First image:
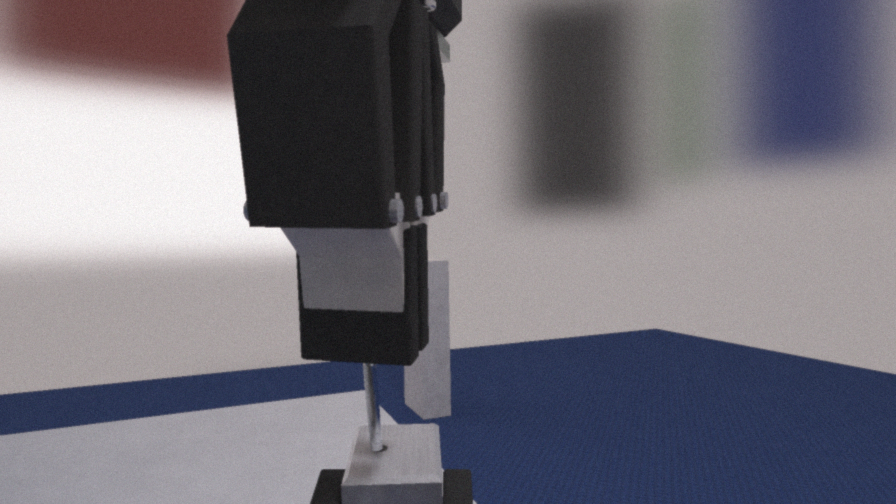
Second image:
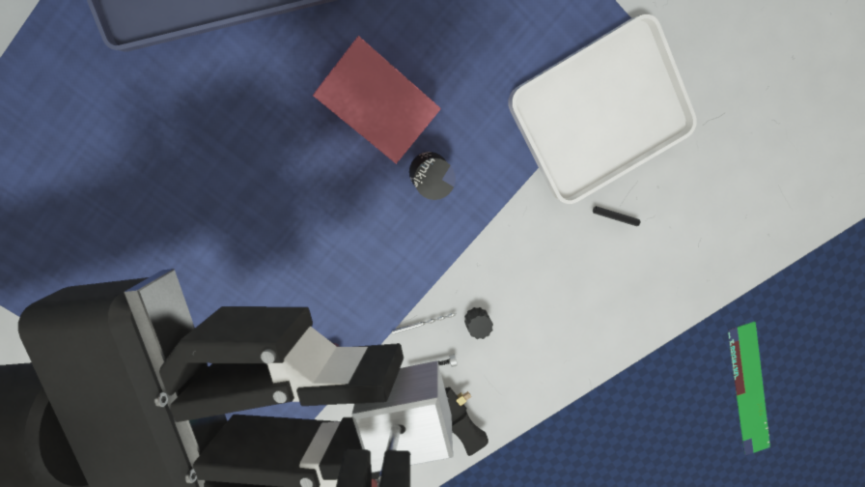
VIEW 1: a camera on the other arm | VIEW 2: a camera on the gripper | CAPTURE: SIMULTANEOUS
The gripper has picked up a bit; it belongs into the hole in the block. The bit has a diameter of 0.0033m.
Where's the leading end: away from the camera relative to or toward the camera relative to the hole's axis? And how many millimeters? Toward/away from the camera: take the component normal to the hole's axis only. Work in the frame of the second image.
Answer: 0.6 mm toward
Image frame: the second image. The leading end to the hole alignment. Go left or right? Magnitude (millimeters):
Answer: 1.3 mm right
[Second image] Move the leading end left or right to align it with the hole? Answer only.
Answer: right
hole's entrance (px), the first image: (380, 448)
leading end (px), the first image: (376, 448)
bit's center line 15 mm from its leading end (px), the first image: (372, 394)
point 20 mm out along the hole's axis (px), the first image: (378, 373)
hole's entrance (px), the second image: (400, 429)
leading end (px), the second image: (396, 428)
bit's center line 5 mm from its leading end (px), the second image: (393, 438)
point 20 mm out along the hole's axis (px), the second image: (395, 475)
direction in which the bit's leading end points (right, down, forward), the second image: [0.08, -0.27, 0.96]
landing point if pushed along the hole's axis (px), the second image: (396, 427)
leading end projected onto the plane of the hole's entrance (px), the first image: (376, 450)
